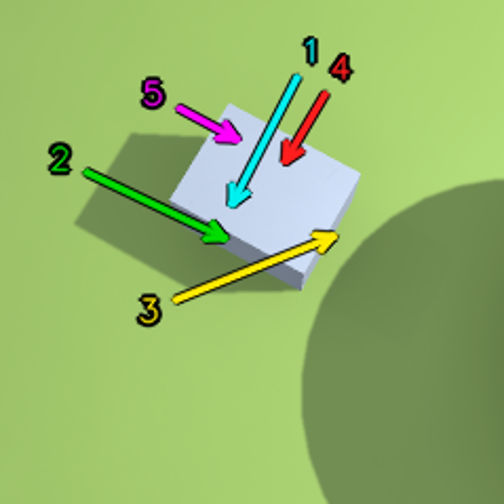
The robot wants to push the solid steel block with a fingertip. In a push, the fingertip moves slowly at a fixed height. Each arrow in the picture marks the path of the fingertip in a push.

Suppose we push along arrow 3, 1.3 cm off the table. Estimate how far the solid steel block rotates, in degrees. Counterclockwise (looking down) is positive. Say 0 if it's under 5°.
37
